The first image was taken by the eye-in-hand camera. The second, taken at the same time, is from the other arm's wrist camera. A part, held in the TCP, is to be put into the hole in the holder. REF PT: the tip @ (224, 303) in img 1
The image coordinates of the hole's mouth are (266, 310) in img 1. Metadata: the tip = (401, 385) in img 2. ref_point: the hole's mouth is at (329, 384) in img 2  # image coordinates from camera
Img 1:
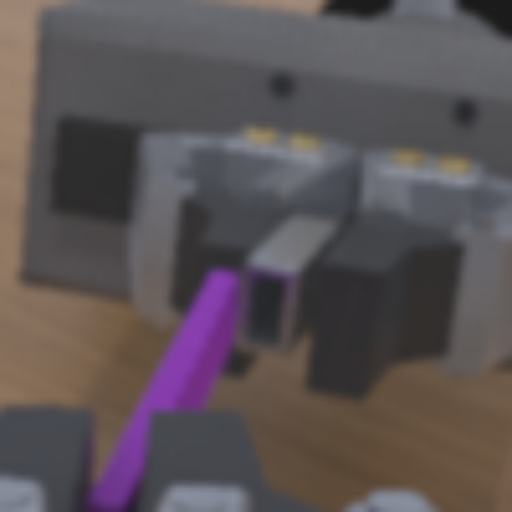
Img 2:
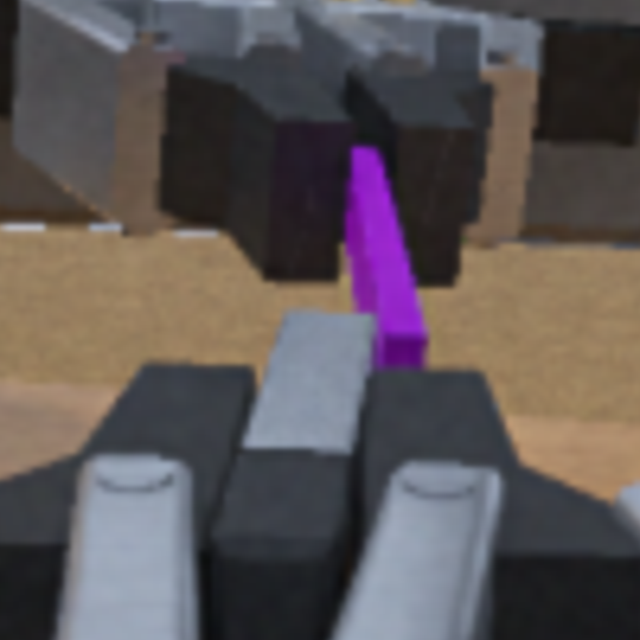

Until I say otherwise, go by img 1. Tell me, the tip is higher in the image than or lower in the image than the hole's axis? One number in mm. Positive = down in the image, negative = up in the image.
-0.6
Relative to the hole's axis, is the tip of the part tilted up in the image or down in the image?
up
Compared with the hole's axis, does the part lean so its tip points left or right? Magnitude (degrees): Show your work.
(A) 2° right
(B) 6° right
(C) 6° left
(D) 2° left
Tip at (224, 303)
50 mm back along its center line: (150, 454)
If it were straight, that would be at (98, 432)
The difference has a component of 50.6 px right
At about 9.2 px/mm, that's 50.6 / 9.2 = 5.5 mm
Its tail end leans asin(5.5 / 50) = 6° that way, so its tip points left
Answer: C
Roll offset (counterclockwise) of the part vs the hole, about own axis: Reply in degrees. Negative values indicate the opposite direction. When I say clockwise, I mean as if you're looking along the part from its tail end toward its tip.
4
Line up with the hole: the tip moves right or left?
right
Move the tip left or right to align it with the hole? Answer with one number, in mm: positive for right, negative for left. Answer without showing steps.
5.8
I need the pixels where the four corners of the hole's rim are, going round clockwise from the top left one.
(253, 271), (288, 278), (279, 348), (245, 341)
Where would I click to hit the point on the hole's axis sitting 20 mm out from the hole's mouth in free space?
(228, 355)
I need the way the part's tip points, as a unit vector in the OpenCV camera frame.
[0.16, -0.28, 0.94]
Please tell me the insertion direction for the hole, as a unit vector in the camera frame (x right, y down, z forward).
[0.27, -0.24, 0.93]
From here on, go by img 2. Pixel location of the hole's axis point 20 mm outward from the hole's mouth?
(347, 306)
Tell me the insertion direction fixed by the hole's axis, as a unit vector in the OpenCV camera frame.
[-0.02, 0.26, -0.97]
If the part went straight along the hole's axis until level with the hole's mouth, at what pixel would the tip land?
(400, 387)
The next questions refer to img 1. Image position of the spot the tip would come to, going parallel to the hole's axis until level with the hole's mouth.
(224, 302)
